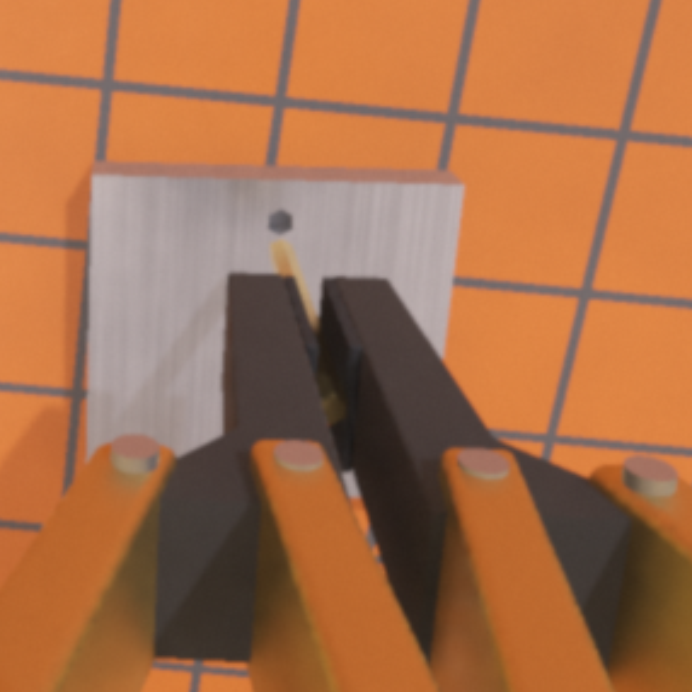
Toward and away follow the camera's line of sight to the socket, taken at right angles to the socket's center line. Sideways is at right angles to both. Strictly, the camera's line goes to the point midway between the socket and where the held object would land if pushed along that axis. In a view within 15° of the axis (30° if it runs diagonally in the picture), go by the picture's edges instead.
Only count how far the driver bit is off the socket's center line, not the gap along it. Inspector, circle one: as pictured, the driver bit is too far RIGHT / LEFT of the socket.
Left

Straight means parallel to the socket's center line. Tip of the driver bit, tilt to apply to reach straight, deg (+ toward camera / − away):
2°

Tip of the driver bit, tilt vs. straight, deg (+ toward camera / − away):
-2°

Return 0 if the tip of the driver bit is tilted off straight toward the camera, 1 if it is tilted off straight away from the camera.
1
